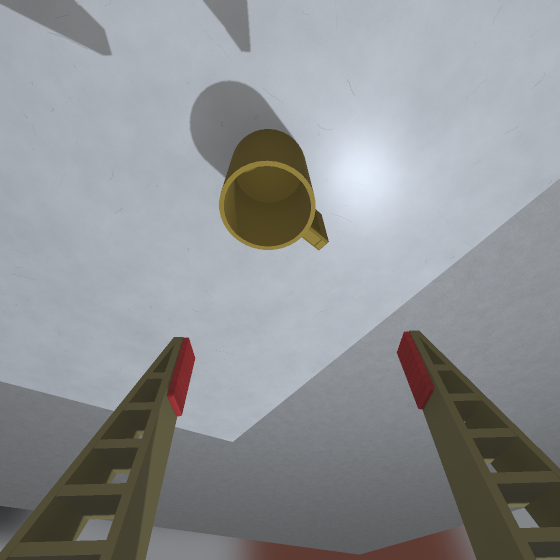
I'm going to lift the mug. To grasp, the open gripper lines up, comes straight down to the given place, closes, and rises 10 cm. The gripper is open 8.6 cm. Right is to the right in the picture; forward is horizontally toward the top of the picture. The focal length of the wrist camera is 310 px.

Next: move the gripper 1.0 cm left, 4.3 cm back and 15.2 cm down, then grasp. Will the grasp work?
No.

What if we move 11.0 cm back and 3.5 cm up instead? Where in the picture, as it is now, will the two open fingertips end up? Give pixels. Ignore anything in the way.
[215, 526] and [371, 521]

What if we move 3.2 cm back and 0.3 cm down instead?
[205, 385] and [381, 380]

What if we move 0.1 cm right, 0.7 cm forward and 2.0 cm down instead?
[200, 302] and [391, 297]

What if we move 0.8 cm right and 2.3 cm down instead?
[218, 309] and [400, 304]

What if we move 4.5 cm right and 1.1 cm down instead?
[298, 327] and [491, 321]

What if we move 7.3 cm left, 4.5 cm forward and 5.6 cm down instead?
[40, 189] and [227, 184]

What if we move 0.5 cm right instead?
[204, 347] and [411, 341]

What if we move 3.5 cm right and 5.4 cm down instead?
[275, 267] and [431, 263]
